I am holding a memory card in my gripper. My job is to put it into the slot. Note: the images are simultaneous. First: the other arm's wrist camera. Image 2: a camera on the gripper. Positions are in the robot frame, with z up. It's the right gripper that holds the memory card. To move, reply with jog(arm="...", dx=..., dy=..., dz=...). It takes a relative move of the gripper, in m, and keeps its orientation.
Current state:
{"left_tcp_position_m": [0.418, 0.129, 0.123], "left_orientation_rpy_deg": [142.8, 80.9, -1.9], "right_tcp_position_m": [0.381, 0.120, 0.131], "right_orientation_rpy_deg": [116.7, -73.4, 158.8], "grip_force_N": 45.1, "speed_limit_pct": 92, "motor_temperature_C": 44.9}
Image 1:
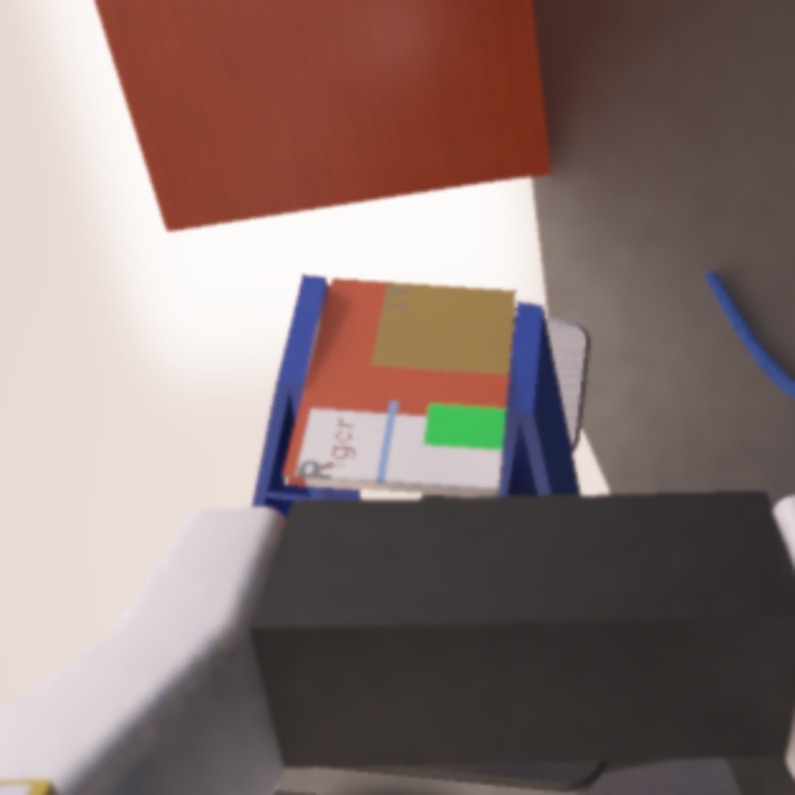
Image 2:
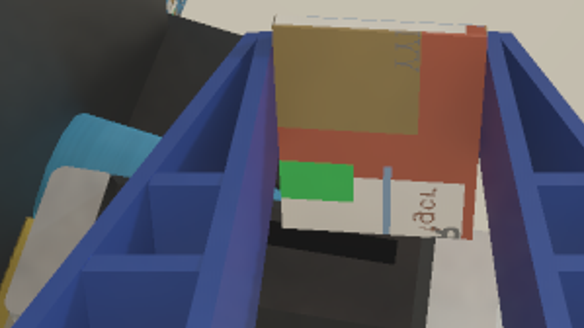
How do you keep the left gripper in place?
jog(arm="left", dx=0.000, dy=0.000, dz=0.000)
